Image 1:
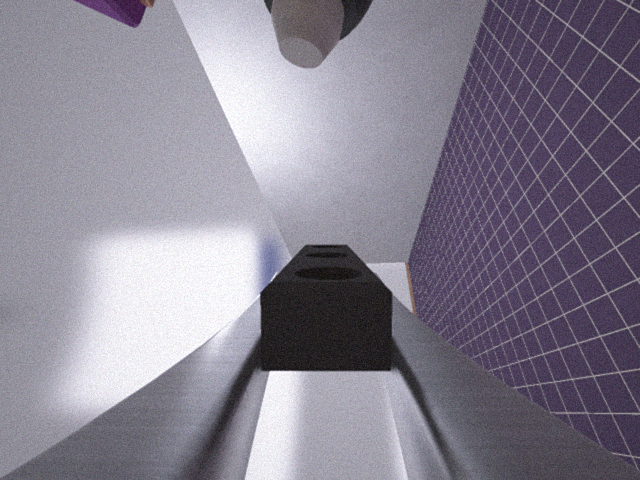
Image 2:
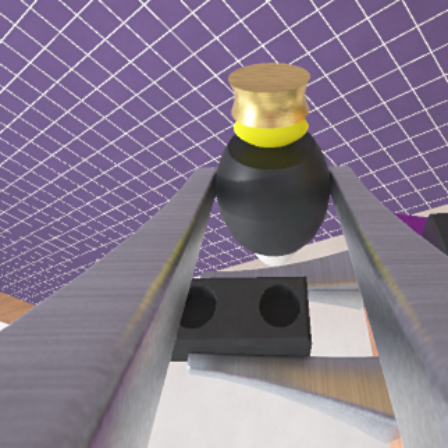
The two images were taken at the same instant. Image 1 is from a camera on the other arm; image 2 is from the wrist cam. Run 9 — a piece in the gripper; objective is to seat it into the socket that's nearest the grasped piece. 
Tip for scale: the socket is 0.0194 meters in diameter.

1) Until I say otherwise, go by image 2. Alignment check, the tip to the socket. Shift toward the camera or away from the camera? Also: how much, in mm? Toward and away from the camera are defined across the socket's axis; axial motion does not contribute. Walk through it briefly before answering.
Image 2: tip at [275, 251], socket at [280, 304]
Image 1: tip at [301, 54], socket at [329, 272]
Let g be the gap along the axis, d the offset away from image 2's camera, and s the offset to the right in image 2
s ≈ -1.9 mm
In image 2 it looks 16.4 mm out along the axis: 0.39 g + 0.92 d + 0.01 s = 16.4
In image 1 it looks 59.2 mm out along the axis: 0.98 g - 0.19 s = 59.2
Solving: g = 60.0 mm, d = -7.6 mm
So: away, 7.6 mm
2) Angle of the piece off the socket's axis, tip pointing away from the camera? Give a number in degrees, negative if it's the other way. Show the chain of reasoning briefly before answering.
Tip at [275, 251]
50 mm back along its center line: [271, 125]
If it were straight, that would be at [275, 147]
The difference has a component of 24.8 px away from the camera
At about 2.48 px/mm, that's 24.8 / 2.48 = 10.0 mm
Its back end leans asin(10.0 / 50) = 12° that way, so its tip points toward the camera
So: -12
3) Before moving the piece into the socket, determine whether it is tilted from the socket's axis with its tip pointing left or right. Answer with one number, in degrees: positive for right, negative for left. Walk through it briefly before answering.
Tip at [275, 251]
50 mm back along its center line: [271, 125]
If it were straight, that would be at [275, 147]
The difference has a component of 4.9 px left
At about 3.69 px/mm, that's 4.9 / 3.69 = 1.3 mm
Its back end leans asin(1.3 / 50) = 1° that way, so its tip points right
So: +1
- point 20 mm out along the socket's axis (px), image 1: [329, 201]
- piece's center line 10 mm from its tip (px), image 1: [308, 16]
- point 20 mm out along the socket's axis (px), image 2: [280, 284]
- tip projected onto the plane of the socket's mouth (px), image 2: [275, 322]
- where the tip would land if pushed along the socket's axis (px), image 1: [302, 270]
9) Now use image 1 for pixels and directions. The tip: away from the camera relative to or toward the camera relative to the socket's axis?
away
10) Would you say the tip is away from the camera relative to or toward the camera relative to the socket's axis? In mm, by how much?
away, 2.4 mm
